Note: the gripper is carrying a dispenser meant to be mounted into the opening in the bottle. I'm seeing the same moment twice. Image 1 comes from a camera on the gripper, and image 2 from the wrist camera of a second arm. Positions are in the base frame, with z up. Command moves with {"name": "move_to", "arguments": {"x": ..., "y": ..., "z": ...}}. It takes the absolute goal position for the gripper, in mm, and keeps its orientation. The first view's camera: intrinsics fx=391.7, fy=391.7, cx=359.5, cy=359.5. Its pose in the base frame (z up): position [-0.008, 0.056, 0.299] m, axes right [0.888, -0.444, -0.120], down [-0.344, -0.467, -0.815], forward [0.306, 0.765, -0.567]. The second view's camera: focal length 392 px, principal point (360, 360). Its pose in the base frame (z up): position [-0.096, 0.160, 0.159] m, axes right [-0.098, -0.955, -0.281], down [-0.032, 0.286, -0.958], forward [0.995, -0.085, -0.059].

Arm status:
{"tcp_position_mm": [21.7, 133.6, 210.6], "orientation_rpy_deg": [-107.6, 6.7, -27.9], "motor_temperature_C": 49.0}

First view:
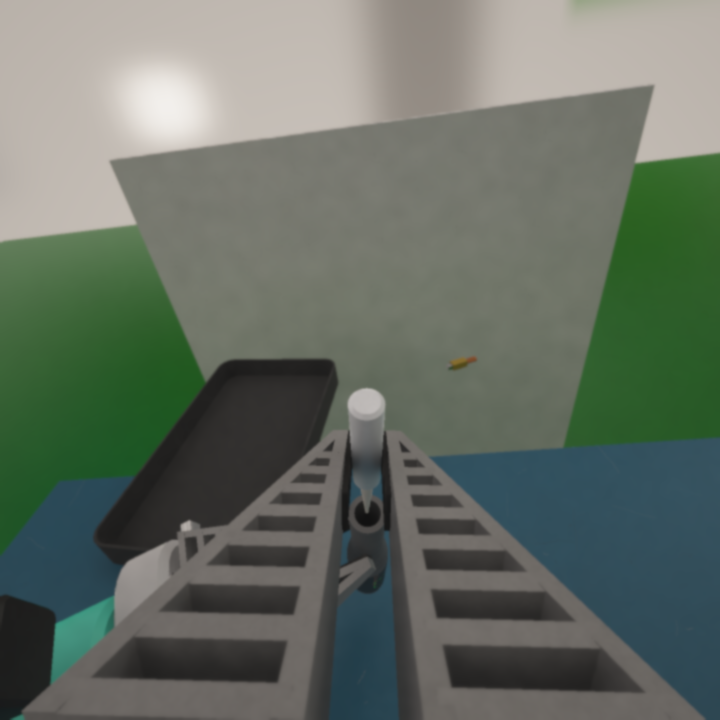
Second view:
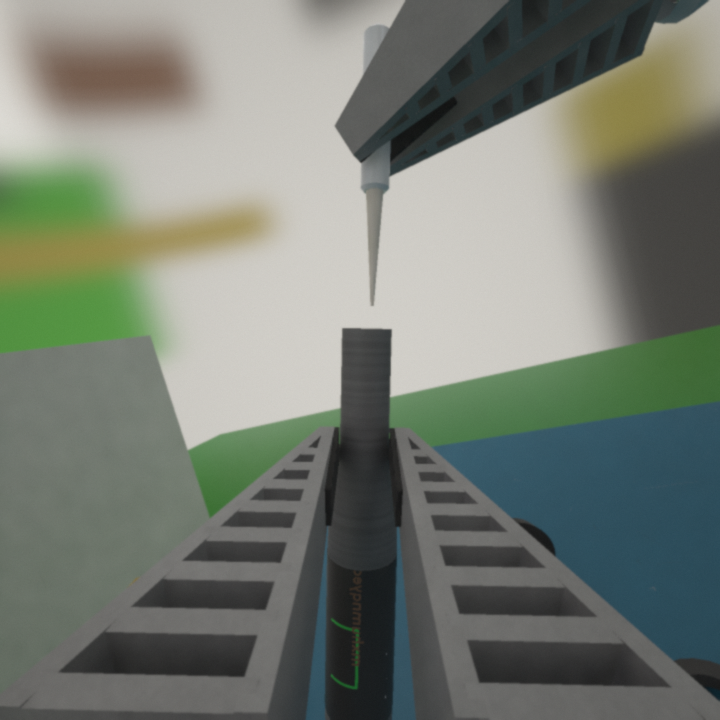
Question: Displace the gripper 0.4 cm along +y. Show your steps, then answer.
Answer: Now at [21.7, 133.6, 210.6]
Move by [0.0, 4.0, 0.0]
x: 21.7 + 0.0 = 21.7
y: 133.6 + 4.0 = 137.6
z: 210.6 + 0.0 = 210.6
Answer: {"name": "move_to", "arguments": {"x": 21.7, "y": 137.6, "z": 210.6}}
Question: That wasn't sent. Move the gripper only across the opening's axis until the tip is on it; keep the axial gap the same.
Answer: {"name": "move_to", "arguments": {"x": 22.7, "y": 134.8, "z": 211.0}}
